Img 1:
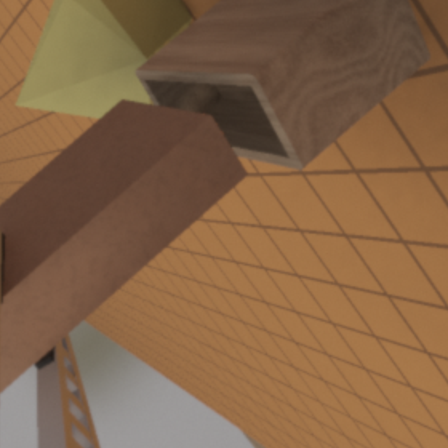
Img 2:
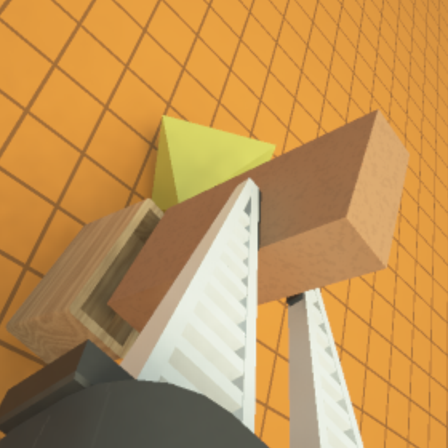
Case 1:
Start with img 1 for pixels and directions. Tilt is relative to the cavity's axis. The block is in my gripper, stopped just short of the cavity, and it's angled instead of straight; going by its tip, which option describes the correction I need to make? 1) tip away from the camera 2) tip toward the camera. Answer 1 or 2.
1

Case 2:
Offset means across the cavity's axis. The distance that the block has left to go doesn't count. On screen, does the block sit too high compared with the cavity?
Yes

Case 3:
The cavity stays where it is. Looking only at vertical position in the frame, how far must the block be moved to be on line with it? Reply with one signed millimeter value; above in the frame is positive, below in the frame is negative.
-1.4 mm
